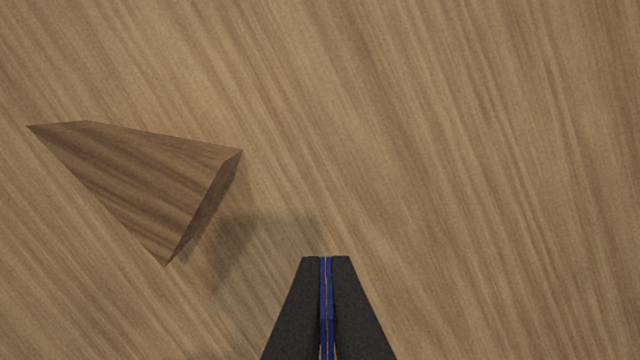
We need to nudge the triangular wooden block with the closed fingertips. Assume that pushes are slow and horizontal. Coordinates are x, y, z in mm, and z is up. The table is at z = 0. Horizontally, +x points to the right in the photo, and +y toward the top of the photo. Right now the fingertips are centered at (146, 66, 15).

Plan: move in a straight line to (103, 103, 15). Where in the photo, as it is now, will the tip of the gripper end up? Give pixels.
(176, 163)

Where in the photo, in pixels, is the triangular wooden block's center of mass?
(159, 178)

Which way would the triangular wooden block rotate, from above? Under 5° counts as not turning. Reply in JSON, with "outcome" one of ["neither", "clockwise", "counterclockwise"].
{"outcome": "counterclockwise"}
